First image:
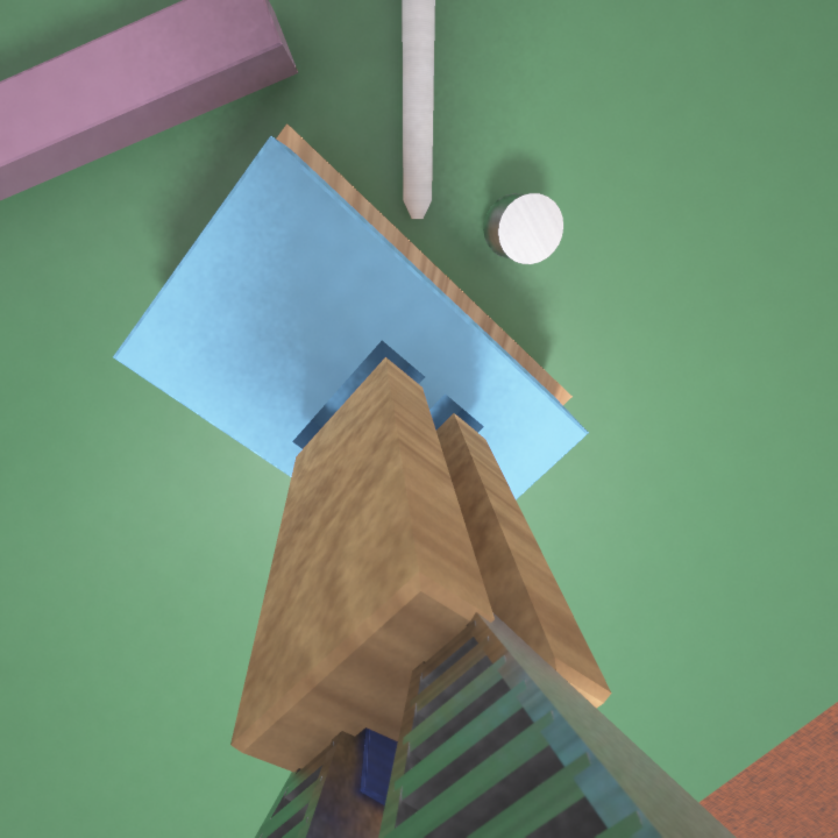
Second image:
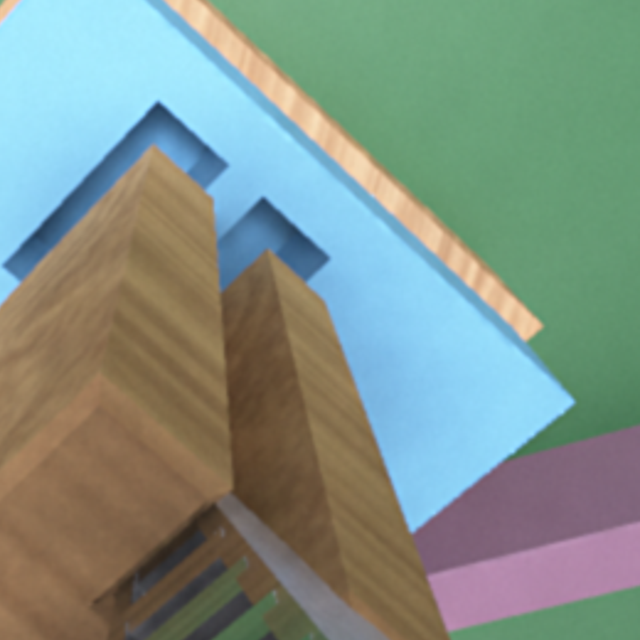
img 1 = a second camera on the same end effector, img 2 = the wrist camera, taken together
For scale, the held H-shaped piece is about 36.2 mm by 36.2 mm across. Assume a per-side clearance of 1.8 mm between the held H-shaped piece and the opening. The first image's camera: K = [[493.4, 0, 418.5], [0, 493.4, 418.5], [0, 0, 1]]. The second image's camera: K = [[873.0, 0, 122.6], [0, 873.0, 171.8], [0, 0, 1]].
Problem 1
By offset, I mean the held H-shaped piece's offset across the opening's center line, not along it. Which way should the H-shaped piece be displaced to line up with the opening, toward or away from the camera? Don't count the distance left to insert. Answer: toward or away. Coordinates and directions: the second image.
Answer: toward
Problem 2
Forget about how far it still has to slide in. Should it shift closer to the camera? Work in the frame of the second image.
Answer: Yes
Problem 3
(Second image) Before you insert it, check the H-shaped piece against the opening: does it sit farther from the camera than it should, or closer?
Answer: Farther
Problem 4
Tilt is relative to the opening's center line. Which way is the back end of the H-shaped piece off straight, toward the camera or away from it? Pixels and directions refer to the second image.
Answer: Toward the camera, by 2°.
